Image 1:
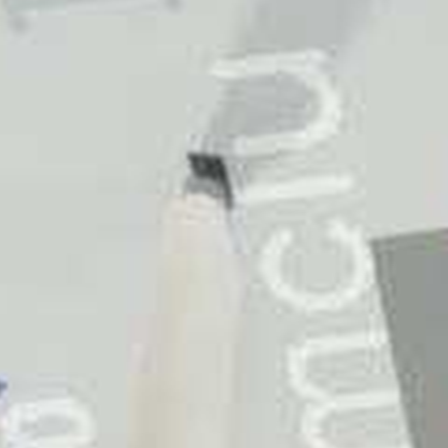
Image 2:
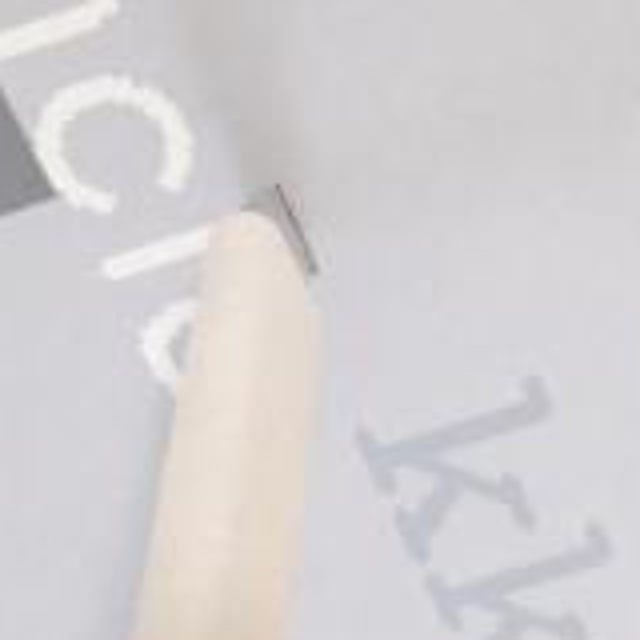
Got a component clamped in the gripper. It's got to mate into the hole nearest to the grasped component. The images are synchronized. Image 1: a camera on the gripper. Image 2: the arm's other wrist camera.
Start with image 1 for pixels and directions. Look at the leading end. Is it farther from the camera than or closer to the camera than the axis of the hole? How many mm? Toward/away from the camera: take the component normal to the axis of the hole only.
0.9 mm farther
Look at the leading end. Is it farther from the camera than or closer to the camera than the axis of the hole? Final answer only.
farther
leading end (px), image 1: (210, 205)
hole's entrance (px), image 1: (212, 184)
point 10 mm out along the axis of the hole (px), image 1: (201, 265)
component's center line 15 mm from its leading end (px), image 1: (193, 331)
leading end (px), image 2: (274, 226)
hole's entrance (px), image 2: (277, 236)
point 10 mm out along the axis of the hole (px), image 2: (262, 339)
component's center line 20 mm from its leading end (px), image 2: (241, 453)
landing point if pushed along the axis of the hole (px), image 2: (275, 218)
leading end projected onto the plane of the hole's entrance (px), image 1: (211, 198)
